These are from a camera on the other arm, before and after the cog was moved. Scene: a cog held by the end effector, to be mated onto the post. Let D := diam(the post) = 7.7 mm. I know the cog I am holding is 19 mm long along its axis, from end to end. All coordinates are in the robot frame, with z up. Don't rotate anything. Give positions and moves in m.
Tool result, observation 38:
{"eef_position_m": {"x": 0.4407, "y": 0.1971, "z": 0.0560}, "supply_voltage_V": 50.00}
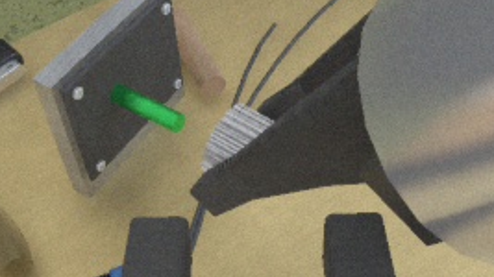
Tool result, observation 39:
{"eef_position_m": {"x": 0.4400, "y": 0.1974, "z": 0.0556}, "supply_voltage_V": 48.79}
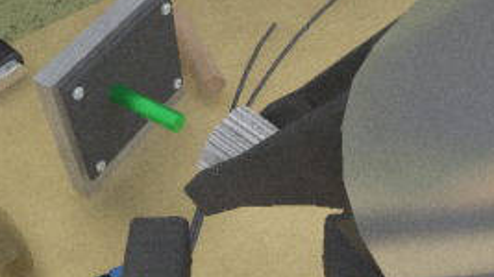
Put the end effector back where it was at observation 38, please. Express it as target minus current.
{"x": 0.0007, "y": -0.0003, "z": 0.0004}
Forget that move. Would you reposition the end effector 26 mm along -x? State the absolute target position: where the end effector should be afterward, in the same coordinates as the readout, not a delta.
{"x": 0.4140, "y": 0.1974, "z": 0.0556}
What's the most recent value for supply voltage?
48.79 V
